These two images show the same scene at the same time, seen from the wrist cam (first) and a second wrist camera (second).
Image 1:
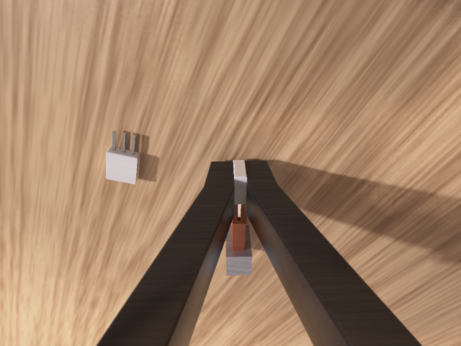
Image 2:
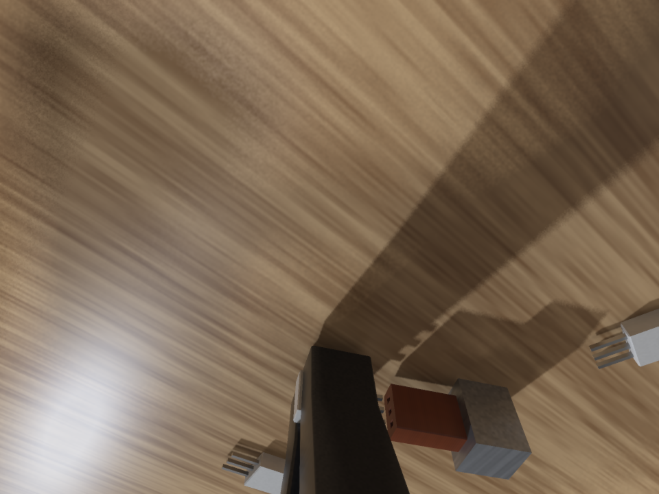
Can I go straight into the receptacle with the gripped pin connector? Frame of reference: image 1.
Yes. It's lined up and straight, so slide it straight in.
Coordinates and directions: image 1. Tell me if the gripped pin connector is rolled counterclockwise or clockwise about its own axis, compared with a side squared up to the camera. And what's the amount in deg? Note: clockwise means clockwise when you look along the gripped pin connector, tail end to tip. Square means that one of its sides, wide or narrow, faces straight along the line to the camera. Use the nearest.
counterclockwise, 4.1 degrees
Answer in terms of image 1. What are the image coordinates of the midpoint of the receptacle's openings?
(238,212)
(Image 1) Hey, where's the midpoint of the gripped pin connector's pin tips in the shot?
(238,209)
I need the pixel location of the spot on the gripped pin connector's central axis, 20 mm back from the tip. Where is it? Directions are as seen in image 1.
(239,171)
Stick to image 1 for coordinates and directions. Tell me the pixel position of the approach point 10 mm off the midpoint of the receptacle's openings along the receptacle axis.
(239,194)
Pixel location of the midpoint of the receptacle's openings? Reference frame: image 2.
(389,411)
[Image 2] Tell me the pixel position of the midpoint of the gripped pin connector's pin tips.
(383,410)
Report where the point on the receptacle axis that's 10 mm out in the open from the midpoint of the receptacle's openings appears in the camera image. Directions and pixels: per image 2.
(350,404)
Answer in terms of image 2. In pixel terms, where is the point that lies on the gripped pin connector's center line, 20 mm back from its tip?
(302,396)
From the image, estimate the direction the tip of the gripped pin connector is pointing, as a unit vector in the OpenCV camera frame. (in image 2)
[0.97, 0.22, 0.15]
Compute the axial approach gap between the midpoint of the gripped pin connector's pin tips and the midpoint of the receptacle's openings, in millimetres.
1.6 mm
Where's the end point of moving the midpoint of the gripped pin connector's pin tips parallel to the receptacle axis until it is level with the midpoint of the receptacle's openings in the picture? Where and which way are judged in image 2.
(389,411)
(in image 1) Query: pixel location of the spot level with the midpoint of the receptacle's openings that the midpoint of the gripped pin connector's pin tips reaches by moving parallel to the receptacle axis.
(238,212)
